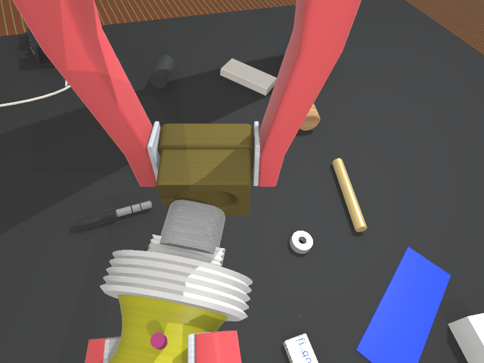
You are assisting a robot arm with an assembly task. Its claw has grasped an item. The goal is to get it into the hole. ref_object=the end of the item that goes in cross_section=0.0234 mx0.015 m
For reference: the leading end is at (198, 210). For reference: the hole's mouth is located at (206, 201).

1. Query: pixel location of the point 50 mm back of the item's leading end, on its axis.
(163, 342)
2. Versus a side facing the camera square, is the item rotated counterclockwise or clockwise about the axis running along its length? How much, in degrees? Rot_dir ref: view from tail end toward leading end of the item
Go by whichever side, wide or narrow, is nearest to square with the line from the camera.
counterclockwise, 7.0°
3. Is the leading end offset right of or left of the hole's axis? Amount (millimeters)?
left, 3 mm
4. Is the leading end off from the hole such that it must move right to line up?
yes
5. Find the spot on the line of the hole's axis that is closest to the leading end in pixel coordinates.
(206, 206)
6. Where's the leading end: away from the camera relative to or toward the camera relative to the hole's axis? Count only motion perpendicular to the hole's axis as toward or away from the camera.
away
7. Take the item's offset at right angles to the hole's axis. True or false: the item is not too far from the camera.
False
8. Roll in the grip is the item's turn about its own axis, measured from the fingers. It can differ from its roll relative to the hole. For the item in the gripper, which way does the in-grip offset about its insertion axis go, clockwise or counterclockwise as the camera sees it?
clockwise
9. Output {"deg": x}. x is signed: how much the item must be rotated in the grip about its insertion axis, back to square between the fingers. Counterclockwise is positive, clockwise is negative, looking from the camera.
{"deg": 29.1}
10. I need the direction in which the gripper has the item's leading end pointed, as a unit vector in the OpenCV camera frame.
[0.17, -0.84, 0.51]
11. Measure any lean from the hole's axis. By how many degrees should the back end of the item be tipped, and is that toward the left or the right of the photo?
9.8°, toward the right.
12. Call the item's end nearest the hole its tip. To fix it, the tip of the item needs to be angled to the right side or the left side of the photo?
It needs to be angled to the left side.
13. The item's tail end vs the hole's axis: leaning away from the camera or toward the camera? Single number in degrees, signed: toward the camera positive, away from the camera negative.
+0.1
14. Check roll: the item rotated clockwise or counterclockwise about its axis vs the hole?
clockwise
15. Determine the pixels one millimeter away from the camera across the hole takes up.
1.1
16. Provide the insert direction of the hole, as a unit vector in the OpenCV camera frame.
[0.00, -0.87, 0.50]
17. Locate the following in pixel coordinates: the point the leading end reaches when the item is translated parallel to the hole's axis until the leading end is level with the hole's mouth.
(198, 205)
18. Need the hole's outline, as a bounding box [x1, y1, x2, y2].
[176, 192, 236, 209]
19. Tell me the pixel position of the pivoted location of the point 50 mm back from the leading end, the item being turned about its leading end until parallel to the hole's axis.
(188, 345)
